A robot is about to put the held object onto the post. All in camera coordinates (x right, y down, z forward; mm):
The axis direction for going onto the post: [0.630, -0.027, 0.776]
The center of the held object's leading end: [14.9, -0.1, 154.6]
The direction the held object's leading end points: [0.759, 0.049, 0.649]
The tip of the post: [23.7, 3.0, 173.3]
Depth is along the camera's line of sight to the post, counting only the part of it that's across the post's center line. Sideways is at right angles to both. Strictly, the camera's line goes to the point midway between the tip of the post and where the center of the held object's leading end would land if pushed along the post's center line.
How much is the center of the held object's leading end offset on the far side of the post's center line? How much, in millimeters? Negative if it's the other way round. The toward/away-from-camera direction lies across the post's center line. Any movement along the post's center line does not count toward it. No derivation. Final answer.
-5.1

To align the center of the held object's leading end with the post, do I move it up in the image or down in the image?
Down

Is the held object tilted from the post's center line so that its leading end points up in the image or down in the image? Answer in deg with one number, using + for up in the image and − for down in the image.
-5

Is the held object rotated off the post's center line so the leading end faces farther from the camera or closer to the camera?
Closer
